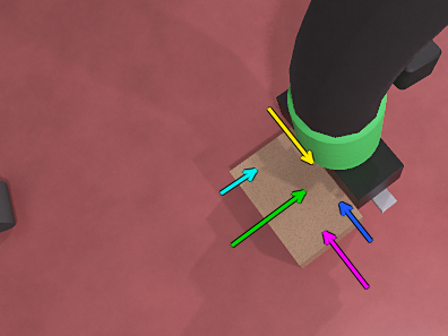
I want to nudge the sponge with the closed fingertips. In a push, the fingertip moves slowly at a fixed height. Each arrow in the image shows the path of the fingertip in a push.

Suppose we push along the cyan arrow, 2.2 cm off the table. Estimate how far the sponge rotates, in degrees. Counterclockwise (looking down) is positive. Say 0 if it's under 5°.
-19
